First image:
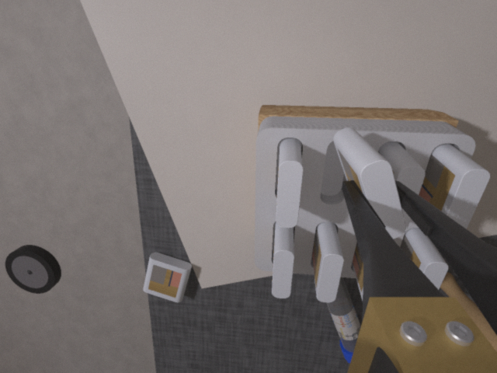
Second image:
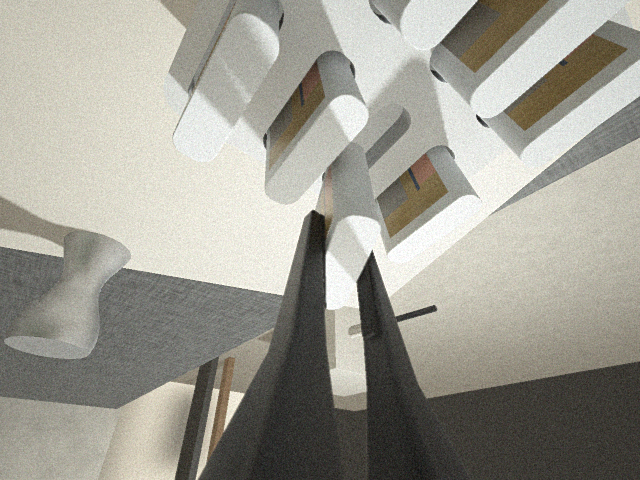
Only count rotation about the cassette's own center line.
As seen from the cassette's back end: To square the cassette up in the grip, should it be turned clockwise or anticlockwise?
clockwise
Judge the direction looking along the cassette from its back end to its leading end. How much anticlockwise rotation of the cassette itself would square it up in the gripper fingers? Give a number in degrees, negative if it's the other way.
-25
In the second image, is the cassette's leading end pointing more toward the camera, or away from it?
away
